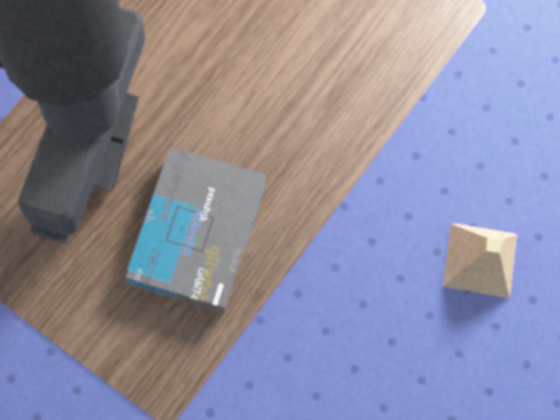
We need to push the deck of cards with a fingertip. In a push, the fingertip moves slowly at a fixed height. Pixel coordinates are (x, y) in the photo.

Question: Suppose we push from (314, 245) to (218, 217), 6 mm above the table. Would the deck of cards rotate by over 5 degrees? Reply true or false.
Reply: true
